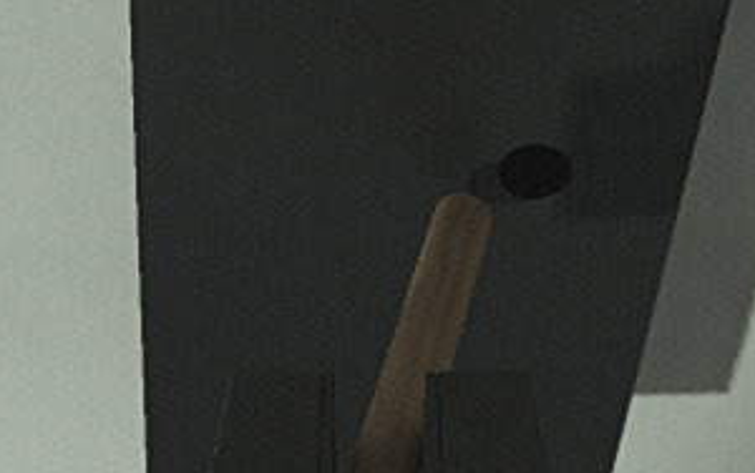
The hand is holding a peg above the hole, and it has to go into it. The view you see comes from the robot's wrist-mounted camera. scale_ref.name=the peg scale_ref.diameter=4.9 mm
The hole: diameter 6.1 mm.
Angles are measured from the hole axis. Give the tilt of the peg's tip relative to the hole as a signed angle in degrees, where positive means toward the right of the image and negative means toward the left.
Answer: +13°

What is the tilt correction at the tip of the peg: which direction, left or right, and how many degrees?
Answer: Left, 13°

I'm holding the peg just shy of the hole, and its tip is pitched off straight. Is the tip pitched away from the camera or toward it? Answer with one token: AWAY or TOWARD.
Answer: AWAY

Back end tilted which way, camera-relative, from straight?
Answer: Toward the camera.

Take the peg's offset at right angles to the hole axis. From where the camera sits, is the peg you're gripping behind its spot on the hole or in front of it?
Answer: Behind

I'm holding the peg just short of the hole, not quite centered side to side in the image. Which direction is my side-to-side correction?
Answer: Rightward.

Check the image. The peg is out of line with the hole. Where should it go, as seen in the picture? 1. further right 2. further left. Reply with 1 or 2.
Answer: 1

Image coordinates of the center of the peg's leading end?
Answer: x=463, y=216

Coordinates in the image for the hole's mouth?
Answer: x=534, y=173

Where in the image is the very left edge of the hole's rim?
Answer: x=498, y=176

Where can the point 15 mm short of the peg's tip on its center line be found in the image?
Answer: x=427, y=334

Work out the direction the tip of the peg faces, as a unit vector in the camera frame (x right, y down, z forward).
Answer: [0.23, -0.61, 0.76]

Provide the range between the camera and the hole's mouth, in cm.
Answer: 14.1 cm

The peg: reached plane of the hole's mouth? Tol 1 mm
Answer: No

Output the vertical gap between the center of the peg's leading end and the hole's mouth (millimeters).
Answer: 4.0 mm

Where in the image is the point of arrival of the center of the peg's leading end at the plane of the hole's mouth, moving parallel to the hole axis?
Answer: x=461, y=185
